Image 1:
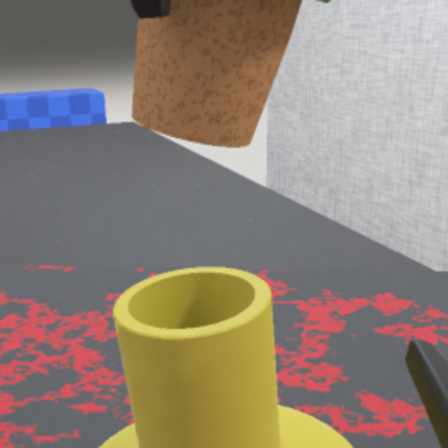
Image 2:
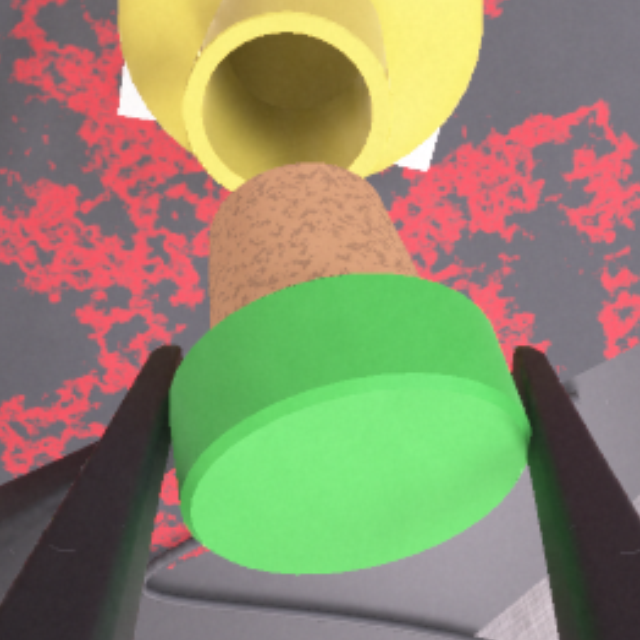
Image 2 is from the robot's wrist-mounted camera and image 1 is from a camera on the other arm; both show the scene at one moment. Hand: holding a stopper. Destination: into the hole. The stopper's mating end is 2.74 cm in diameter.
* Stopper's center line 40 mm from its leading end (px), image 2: (361, 492)
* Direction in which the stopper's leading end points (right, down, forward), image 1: [-0.21, 0.84, 0.50]
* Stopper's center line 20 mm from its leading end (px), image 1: (216, 13)

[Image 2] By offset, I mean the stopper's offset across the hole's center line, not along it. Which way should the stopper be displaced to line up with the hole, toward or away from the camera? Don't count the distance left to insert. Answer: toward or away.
toward

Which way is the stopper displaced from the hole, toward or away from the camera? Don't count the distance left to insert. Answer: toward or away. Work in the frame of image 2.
away
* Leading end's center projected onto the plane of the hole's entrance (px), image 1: (210, 295)

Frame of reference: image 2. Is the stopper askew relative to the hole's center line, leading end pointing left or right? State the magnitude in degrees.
Left, 13 degrees
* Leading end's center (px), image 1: (191, 128)
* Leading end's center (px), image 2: (297, 231)
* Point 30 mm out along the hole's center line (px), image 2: (276, 193)
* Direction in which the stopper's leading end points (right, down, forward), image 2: [-0.19, -0.77, 0.61]
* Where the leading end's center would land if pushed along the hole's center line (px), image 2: (305, 131)
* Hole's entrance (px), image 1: (191, 298)
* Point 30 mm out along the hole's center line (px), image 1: (173, 159)
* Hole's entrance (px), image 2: (286, 114)

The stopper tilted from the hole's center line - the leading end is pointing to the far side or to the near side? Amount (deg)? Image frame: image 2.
Near side, 15 degrees
